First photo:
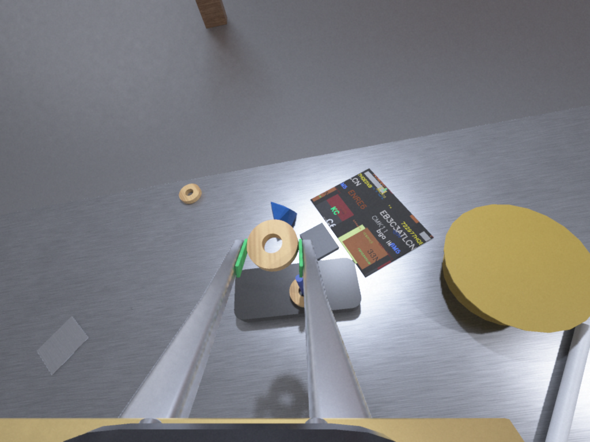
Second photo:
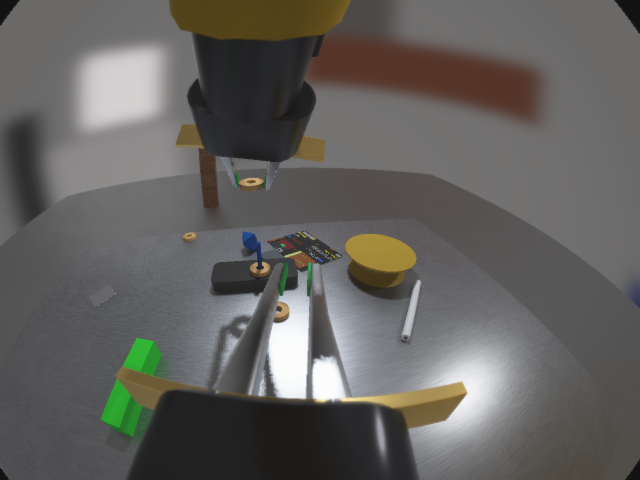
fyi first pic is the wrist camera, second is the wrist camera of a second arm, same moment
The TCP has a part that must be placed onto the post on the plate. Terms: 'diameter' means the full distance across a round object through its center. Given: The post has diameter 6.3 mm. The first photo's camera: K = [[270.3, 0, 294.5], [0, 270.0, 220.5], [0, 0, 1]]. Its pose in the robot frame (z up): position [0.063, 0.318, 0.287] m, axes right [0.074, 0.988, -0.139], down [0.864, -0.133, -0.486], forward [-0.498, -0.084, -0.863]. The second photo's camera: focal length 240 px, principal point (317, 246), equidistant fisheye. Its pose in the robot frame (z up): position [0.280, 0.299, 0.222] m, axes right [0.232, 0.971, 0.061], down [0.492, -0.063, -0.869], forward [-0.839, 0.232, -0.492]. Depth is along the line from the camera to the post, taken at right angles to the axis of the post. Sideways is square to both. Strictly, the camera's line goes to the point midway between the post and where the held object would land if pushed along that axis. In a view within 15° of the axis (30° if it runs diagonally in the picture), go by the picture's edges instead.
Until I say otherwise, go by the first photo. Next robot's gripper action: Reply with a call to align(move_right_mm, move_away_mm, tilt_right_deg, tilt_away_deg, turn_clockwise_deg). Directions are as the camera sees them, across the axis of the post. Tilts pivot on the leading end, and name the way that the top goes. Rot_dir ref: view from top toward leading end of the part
align(6.6, 3.5, 2, 4, 0)
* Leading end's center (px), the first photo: (274, 246)
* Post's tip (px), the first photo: (299, 278)
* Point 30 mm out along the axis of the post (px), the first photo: (294, 266)
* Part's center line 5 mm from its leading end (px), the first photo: (272, 244)
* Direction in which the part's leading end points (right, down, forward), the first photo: [0.14, 0.42, 0.90]
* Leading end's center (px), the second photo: (251, 186)
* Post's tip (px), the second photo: (258, 242)
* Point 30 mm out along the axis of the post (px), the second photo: (257, 222)
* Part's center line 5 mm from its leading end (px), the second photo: (251, 182)
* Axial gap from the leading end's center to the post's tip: 79.7 mm
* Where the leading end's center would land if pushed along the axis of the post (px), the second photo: (254, 244)
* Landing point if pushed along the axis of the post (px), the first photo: (293, 285)
